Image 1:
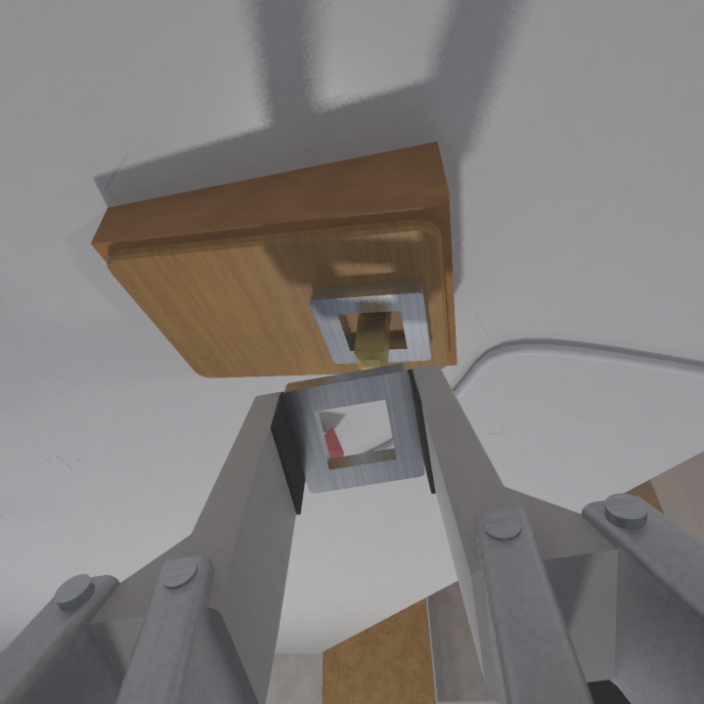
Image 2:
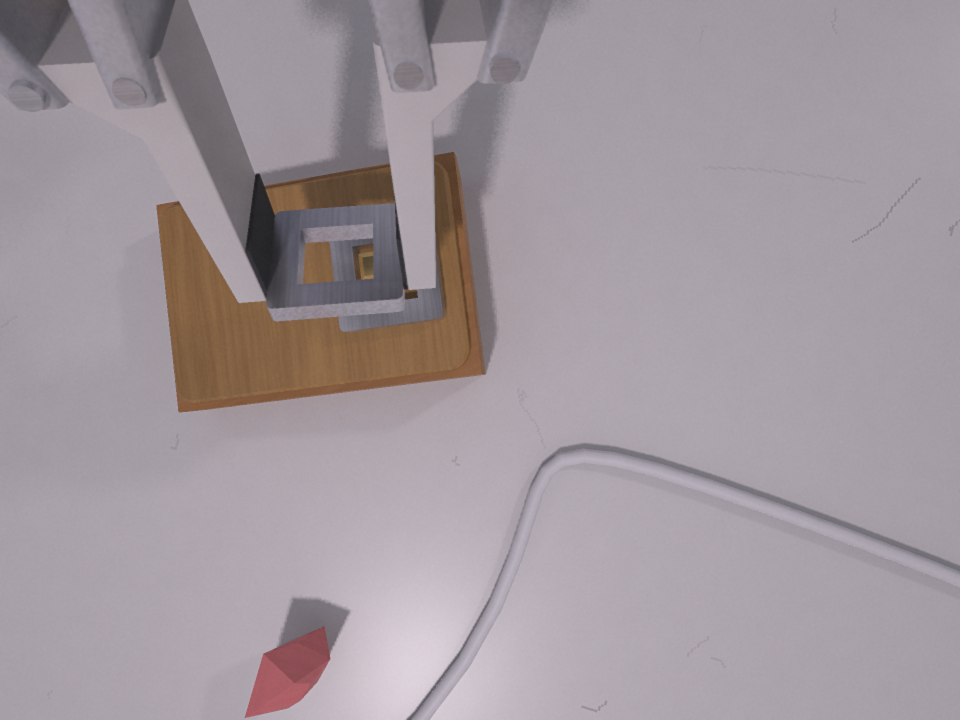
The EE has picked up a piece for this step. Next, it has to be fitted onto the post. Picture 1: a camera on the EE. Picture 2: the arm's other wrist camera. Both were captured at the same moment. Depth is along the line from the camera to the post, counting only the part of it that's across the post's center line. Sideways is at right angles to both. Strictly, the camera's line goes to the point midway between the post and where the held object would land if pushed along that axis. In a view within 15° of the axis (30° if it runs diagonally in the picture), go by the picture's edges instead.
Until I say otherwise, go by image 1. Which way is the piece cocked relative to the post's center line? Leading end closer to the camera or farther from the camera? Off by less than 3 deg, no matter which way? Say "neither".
farther

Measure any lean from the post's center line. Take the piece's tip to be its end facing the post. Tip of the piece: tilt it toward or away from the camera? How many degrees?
Toward, 32°

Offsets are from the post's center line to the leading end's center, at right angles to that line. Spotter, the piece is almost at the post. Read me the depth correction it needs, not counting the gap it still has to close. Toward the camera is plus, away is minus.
+3 mm

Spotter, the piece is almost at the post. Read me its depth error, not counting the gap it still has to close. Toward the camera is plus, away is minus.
-3 mm

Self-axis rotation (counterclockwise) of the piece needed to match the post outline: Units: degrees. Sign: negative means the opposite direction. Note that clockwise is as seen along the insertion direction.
-1

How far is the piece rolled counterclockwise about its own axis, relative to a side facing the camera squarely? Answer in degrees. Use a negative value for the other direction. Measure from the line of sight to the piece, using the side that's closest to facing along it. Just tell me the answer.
10

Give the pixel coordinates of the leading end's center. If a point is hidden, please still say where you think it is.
x=356, y=425

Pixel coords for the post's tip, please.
x=370, y=365

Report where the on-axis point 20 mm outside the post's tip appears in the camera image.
x=365, y=433

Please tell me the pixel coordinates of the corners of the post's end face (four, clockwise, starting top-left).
x=359, y=360, x=378, y=359, x=381, y=370, x=363, y=370

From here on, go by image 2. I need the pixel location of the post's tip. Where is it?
x=372, y=265

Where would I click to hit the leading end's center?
x=340, y=266

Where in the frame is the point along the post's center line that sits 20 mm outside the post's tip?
x=345, y=251

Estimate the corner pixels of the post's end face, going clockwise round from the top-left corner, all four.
x=362, y=257, x=380, y=254, x=382, y=273, x=364, y=276

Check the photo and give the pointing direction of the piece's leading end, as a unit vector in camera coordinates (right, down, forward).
[0.00, 0.54, 0.84]

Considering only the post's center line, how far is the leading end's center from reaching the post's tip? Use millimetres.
16 mm

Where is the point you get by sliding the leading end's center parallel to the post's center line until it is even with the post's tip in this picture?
x=362, y=277

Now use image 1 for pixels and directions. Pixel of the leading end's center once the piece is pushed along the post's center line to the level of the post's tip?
x=361, y=371
